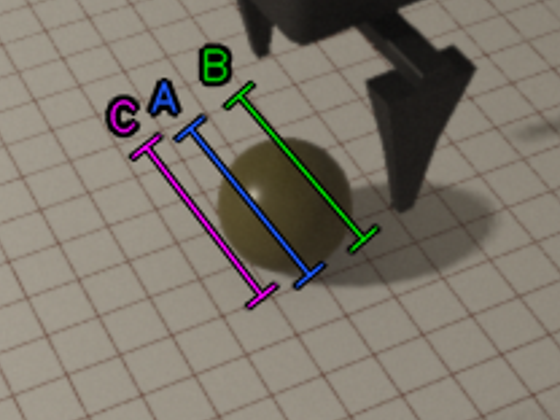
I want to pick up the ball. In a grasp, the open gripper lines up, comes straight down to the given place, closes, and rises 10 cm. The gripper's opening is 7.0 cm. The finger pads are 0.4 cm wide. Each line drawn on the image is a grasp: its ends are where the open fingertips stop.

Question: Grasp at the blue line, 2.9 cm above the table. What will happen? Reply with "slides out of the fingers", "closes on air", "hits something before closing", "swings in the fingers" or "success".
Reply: slides out of the fingers
